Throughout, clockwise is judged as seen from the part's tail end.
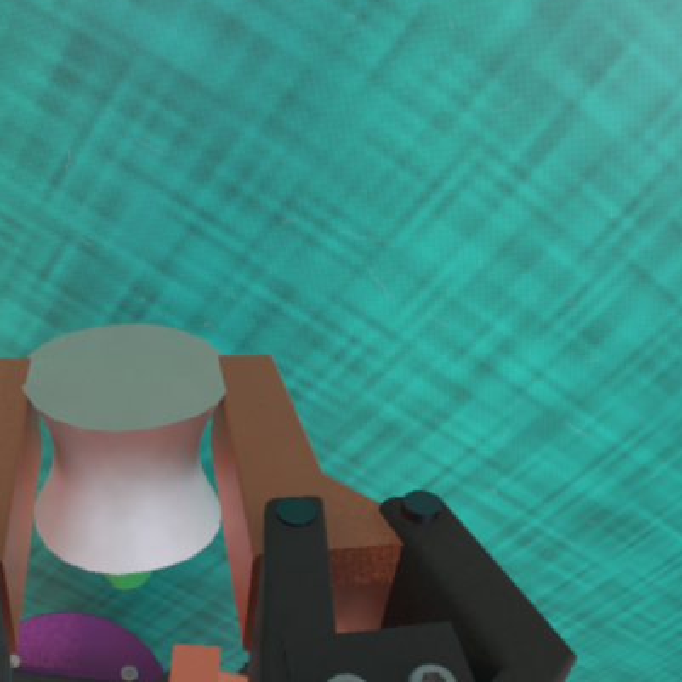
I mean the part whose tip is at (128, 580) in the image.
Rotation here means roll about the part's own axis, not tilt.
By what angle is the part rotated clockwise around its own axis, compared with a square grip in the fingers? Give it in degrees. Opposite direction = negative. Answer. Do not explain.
-17
